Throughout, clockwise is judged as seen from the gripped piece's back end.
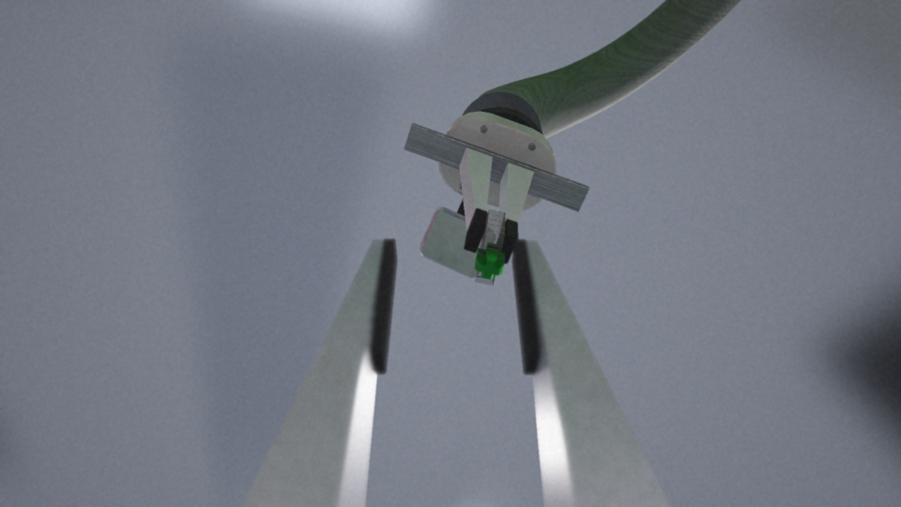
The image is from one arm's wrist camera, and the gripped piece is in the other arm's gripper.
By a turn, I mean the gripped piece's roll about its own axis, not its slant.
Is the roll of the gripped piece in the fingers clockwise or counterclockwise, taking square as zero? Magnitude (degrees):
9° clockwise
